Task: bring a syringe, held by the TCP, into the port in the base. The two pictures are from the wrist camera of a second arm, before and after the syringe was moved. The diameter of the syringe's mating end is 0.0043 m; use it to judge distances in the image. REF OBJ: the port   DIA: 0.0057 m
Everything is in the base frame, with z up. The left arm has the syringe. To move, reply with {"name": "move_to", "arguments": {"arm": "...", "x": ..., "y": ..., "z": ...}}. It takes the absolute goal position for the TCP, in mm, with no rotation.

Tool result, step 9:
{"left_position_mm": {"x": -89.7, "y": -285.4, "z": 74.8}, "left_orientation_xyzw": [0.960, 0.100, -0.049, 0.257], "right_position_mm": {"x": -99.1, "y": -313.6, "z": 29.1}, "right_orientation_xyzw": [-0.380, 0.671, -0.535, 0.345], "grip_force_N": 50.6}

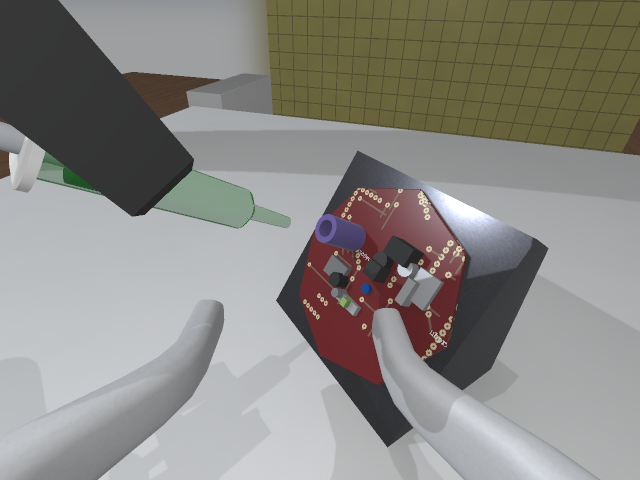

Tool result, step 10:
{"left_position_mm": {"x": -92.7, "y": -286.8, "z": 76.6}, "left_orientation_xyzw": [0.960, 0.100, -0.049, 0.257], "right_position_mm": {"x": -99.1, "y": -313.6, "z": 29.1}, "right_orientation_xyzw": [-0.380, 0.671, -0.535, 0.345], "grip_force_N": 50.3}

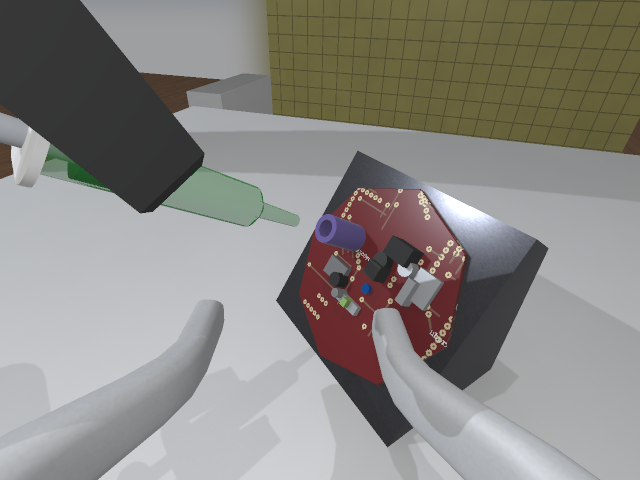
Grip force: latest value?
50.3 N

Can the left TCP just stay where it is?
{"name": "move_to", "arguments": {"arm": "left", "x": -92.7, "y": -286.8, "z": 76.6}}
